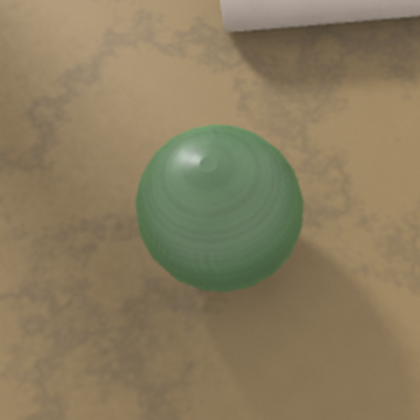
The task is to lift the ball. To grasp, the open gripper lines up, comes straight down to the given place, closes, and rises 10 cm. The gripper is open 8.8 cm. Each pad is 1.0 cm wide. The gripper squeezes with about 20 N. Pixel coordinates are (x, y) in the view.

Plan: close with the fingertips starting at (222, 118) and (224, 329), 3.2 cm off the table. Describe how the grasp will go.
It's held firmly, and lifts cleanly.
